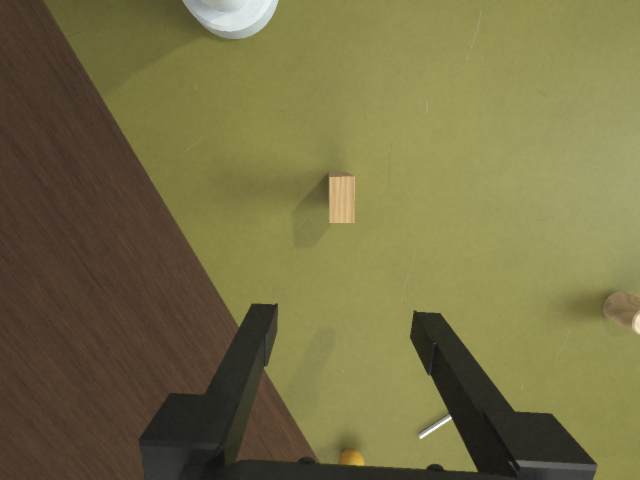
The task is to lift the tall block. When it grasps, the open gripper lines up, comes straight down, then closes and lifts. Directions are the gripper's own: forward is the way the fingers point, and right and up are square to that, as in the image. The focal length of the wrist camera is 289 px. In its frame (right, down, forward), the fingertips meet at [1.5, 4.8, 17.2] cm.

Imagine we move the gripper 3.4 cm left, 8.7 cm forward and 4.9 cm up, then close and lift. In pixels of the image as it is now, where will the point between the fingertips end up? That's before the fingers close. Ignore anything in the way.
[301, 212]

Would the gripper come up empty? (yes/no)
yes
